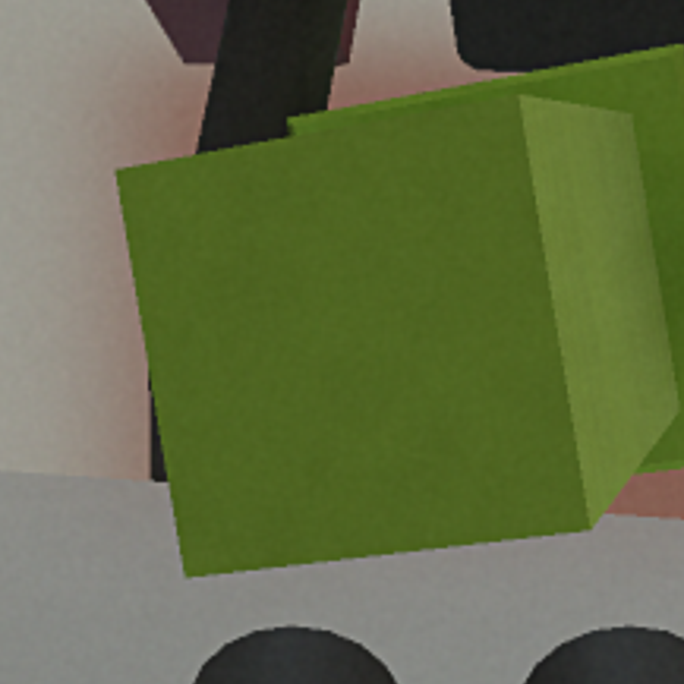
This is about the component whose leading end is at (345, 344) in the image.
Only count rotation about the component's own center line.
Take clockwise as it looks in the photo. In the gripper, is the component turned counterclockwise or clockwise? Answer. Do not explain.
Counterclockwise
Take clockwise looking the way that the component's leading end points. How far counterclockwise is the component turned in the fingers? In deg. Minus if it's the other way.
-11
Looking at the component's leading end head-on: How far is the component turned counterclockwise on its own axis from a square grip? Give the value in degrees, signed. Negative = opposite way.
+11
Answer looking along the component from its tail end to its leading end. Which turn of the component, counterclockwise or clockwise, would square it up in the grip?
Counterclockwise
